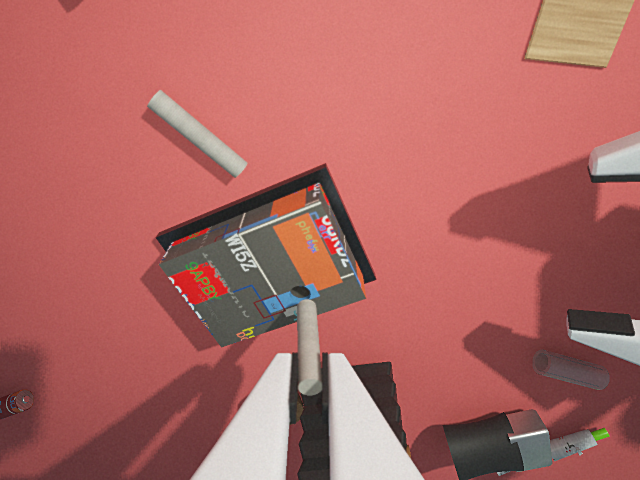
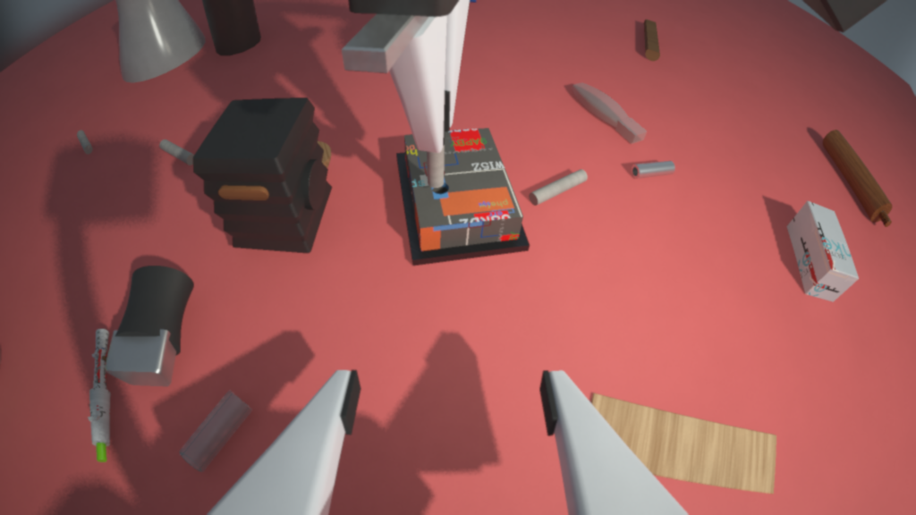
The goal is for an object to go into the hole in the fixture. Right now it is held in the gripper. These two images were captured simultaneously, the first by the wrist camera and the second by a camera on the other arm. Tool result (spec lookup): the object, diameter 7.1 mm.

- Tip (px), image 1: (306, 307)
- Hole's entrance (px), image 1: (300, 294)
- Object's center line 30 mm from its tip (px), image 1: (309, 370)
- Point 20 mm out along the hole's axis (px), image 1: (298, 330)
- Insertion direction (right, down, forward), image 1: [0.00, -0.50, 0.86]
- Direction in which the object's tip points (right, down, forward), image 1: [-0.06, -0.51, 0.86]
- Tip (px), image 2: (435, 181)
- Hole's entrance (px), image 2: (440, 187)
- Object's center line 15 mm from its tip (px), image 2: (435, 157)
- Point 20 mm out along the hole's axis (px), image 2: (441, 154)
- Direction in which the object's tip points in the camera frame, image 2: [-0.03, 0.54, 0.84]
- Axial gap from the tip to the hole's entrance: 5.7 mm
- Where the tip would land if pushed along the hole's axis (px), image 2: (435, 191)
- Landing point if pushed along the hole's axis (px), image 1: (306, 297)
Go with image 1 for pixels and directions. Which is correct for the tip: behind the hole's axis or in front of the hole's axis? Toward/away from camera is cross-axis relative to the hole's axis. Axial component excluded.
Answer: Behind
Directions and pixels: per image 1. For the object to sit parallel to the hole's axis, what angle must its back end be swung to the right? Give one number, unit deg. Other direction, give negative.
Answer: -3
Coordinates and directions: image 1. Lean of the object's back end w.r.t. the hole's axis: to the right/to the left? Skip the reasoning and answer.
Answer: Right
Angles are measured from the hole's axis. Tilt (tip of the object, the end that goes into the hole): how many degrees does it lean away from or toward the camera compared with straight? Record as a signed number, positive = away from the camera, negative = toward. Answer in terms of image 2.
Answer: 3°
